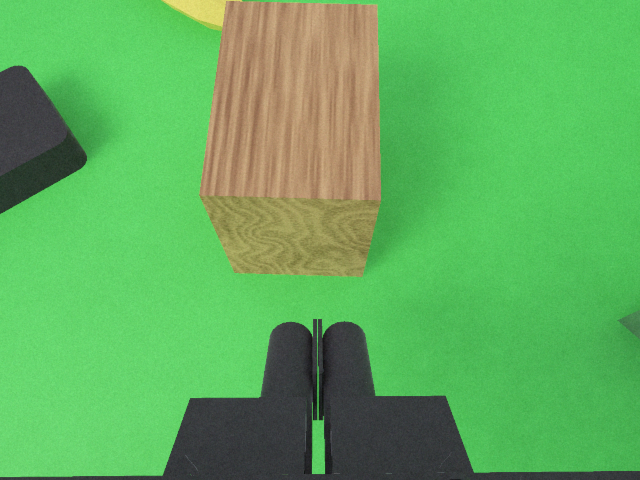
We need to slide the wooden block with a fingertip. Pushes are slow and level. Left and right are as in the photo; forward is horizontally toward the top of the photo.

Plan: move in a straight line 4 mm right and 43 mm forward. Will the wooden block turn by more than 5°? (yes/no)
yes

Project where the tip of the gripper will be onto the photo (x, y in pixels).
(333, 184)

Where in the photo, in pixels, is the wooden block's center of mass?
(299, 150)
